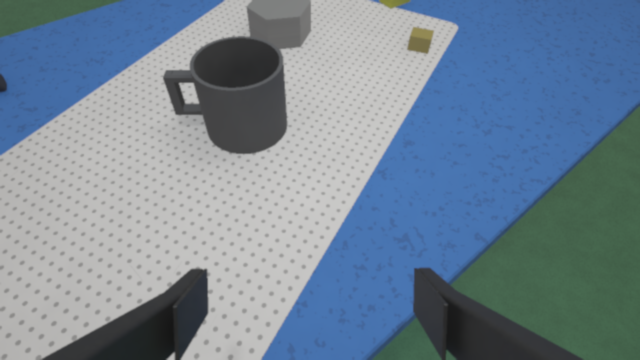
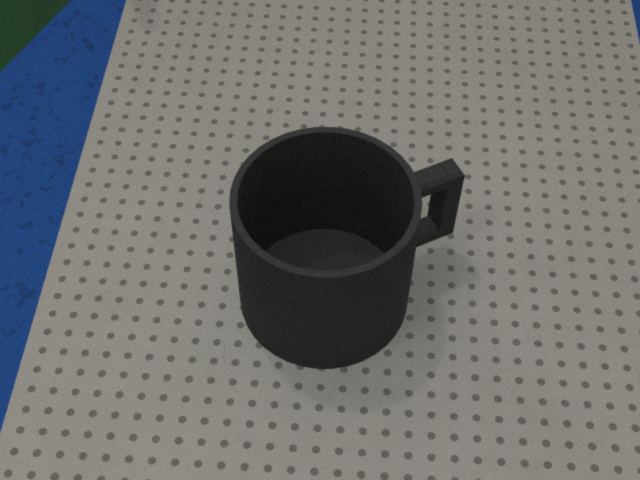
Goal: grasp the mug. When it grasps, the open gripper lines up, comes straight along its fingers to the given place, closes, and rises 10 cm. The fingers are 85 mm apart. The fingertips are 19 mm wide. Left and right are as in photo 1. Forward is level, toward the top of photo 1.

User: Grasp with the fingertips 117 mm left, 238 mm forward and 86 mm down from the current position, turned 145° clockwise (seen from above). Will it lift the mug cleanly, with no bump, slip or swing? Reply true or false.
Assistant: false
